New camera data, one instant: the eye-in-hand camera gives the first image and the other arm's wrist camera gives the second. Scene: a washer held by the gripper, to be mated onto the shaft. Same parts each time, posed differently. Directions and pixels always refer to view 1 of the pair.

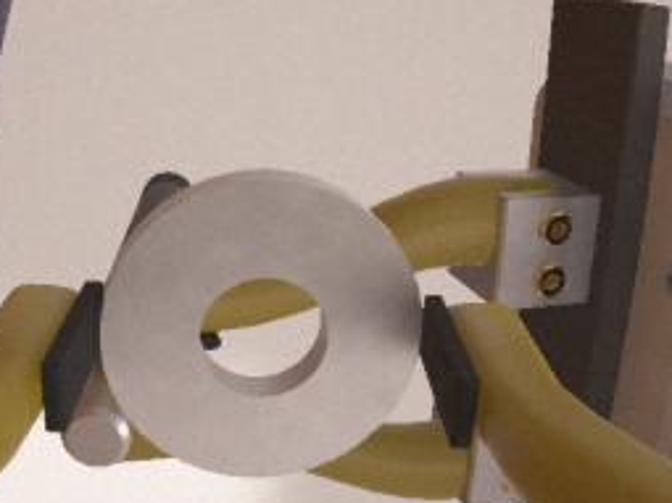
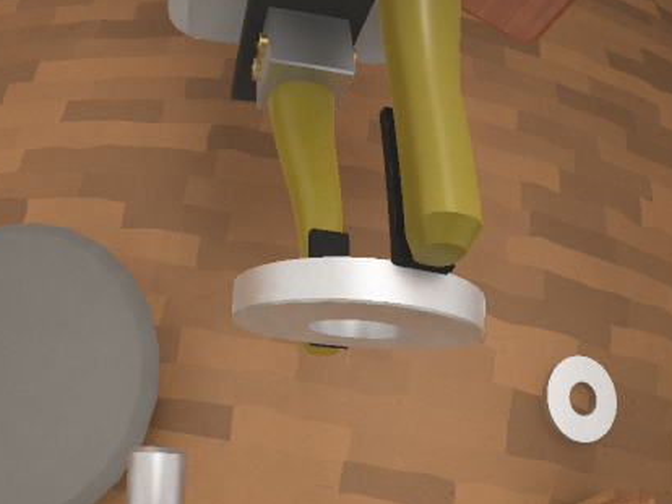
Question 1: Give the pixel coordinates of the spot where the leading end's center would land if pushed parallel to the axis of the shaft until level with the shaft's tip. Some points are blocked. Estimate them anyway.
[257, 269]

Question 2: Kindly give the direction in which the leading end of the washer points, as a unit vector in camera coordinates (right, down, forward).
[-0.16, -0.29, 0.94]

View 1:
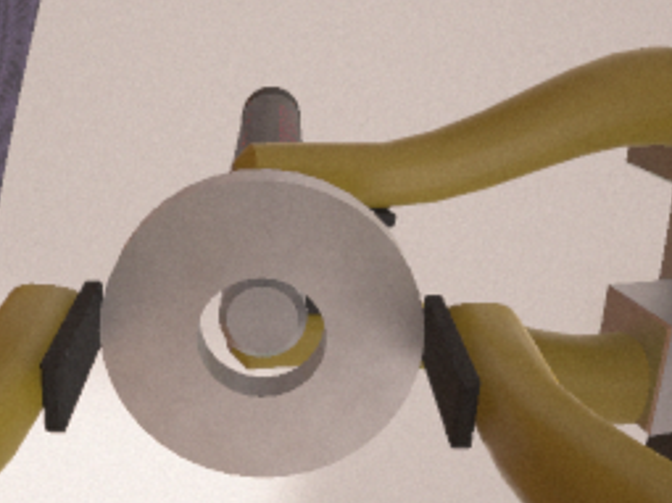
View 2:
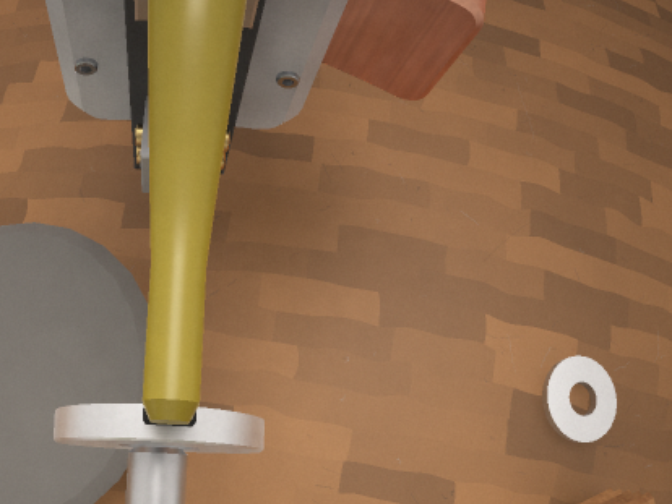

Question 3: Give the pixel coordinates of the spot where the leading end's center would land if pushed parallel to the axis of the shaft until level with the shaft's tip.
[262, 320]

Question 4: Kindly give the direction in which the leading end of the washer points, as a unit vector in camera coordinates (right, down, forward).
[-0.04, -0.29, 0.96]
